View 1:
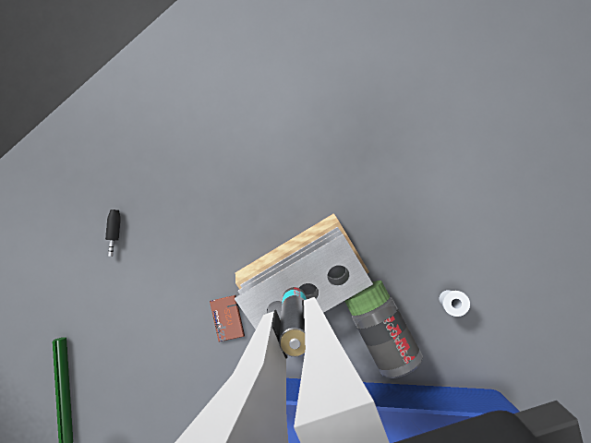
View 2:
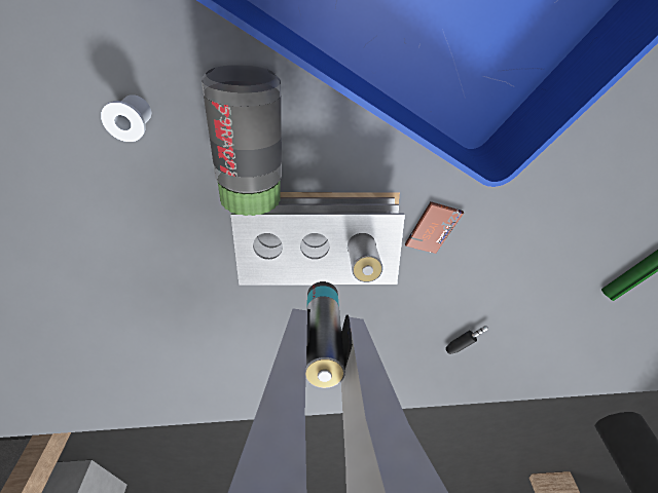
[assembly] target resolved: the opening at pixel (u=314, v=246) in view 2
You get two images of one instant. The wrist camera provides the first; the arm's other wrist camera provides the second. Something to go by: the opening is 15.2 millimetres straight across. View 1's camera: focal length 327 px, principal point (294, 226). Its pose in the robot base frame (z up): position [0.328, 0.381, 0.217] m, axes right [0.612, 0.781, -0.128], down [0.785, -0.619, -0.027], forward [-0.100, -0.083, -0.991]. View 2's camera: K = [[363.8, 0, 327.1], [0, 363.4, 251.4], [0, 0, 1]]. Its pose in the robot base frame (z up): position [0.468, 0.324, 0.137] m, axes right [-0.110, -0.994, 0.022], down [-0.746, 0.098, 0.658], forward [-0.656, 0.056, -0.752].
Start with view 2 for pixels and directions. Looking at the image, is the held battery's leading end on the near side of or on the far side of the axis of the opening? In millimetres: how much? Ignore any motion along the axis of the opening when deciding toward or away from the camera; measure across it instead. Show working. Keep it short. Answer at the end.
View 2: leading end at (322, 294), opening at (314, 246)
View 1: leading end at (294, 298), opening at (307, 293)
Let g be the gap along the axis, d the offset away from view 2's camera, and s the offset to the right in view 2
s ≈ 3.7 mm
In view 2 it looks 22.2 mm out along the axis: 0.43 g + 0.9 d - 0.02 s = 22.2
In view 1 it looks 1.6 mm out along the axis: 0.39 g - 0.84 d + 0.39 s = 1.6
Solving: g = 26.5 mm, d = 12.1 mm
Answer: 12.1 mm to the far side
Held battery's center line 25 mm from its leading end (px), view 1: (294, 317)
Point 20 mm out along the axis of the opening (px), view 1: (309, 306)
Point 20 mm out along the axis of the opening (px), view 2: (314, 264)
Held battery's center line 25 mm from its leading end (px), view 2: (323, 327)
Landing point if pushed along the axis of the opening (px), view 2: (322, 266)
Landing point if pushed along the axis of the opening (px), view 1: (294, 282)
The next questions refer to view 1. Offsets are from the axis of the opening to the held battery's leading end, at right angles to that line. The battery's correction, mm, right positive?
8.9 mm
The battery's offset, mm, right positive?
-8.9 mm
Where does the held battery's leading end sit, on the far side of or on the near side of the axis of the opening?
Near side
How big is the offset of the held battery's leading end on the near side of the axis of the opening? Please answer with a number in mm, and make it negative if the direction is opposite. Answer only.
+8.9
